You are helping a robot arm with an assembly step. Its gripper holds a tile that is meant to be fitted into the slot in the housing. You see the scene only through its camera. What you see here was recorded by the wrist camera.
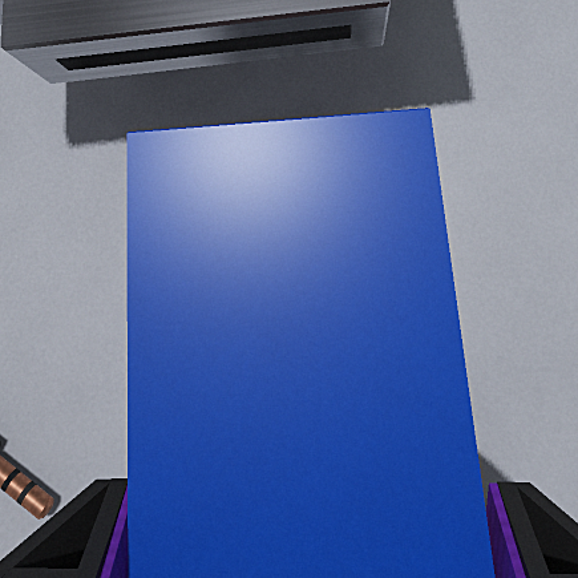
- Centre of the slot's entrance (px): (205, 48)
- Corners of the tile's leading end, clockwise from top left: (126, 131), (429, 107), (424, 114), (135, 137)
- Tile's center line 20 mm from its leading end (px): (291, 301)
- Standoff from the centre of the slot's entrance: 9.9 mm
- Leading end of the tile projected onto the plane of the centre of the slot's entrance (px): (272, 45)

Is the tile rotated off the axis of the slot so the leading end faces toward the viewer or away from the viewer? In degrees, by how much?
3° toward

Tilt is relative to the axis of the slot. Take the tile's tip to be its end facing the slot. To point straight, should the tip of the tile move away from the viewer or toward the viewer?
away

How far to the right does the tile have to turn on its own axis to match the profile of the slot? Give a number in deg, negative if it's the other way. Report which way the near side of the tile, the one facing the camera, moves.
-2

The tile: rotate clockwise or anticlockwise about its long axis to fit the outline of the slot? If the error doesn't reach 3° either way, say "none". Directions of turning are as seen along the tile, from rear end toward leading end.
none

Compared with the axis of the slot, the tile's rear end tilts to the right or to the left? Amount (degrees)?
1° left

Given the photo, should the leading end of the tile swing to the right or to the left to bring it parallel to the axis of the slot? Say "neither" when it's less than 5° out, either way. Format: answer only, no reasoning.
neither
